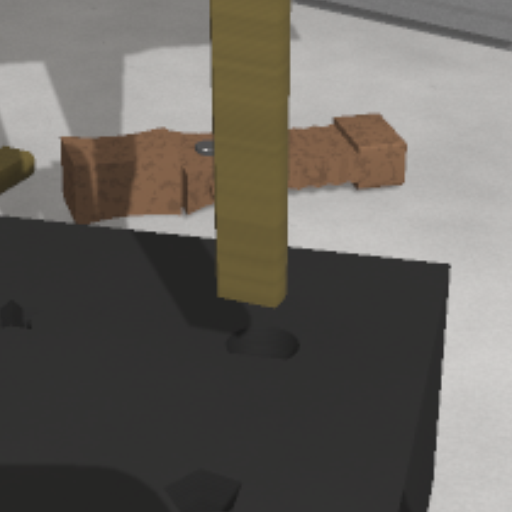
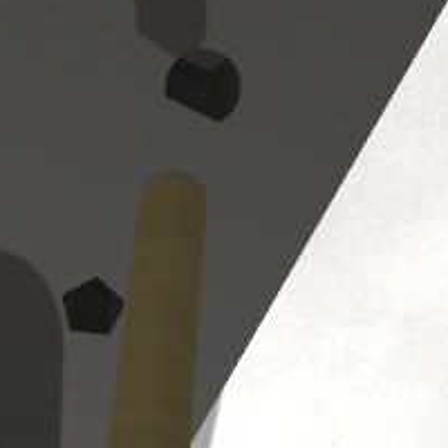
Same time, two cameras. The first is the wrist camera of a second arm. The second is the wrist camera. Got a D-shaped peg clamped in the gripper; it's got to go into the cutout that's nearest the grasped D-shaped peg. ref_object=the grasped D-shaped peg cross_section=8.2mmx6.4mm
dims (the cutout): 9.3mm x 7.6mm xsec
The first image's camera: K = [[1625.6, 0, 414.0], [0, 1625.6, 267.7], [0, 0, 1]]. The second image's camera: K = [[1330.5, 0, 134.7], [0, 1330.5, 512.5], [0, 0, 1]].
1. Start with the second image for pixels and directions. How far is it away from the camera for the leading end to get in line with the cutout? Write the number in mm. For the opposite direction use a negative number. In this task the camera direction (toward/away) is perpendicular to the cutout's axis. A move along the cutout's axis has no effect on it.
-9
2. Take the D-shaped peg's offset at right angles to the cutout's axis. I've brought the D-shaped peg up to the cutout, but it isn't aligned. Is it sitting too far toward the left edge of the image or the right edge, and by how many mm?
The left edge, 5 mm
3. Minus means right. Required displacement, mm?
-5 mm
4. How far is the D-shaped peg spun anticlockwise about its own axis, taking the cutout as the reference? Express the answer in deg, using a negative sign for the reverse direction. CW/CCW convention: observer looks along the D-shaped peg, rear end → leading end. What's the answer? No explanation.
-4.8
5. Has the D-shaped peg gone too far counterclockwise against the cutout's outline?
No
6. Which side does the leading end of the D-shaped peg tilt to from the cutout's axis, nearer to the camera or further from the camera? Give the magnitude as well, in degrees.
nearer, 13.4°
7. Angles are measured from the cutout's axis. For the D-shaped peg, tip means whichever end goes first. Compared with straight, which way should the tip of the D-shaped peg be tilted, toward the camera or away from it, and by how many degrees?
Away from the camera, 13.4°
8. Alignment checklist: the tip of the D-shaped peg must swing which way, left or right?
left
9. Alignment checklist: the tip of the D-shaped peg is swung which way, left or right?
right
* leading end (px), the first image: (251, 291)
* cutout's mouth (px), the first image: (262, 344)
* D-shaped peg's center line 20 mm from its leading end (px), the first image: (251, 159)
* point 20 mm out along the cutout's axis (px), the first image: (265, 202)
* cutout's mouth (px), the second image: (202, 88)
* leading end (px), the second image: (172, 198)
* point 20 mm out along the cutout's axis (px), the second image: (210, 139)
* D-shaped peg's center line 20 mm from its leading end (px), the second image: (162, 305)
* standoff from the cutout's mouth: 13 mm
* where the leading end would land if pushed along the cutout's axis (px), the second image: (170, 162)
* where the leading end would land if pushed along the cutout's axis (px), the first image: (250, 386)
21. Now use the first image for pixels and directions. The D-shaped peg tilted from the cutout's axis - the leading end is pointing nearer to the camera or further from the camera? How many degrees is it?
further, 14.7°
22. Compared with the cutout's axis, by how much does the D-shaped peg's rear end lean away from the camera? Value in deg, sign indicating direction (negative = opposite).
-14.7
